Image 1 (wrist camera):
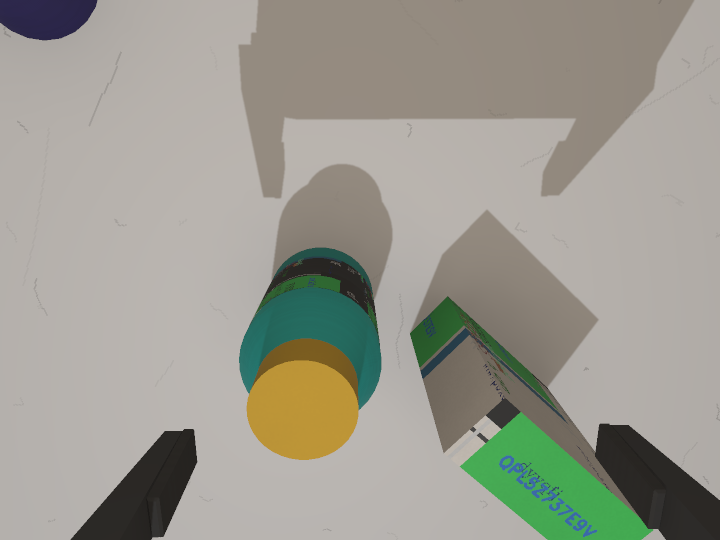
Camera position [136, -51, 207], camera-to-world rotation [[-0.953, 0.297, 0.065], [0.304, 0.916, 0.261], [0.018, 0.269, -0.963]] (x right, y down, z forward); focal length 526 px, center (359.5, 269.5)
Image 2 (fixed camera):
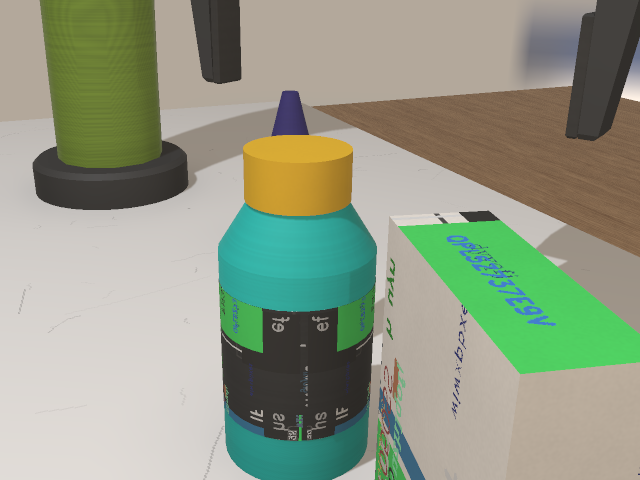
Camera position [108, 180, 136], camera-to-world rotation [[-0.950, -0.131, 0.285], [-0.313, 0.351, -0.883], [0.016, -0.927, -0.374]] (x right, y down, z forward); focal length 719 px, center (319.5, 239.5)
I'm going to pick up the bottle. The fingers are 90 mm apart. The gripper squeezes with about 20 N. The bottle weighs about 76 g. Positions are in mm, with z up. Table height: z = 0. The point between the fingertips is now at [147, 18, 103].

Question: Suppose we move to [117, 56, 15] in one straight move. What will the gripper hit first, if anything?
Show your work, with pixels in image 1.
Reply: Path of the gripper's tip: [397, 442] to [478, 371]
Height above the table: 103 mm to 15 mm
After 22 mm, a finger hits the bottle at [248, 418].
Answer: The bottle

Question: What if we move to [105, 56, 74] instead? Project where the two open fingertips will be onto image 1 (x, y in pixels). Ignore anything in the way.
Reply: [410, 453] and [717, 448]

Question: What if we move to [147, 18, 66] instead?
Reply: [232, 369] and [539, 366]

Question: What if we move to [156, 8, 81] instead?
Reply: [177, 371] and [520, 367]

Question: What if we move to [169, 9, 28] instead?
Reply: [189, 316] and [439, 313]

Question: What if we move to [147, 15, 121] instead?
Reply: [164, 487] and [634, 480]
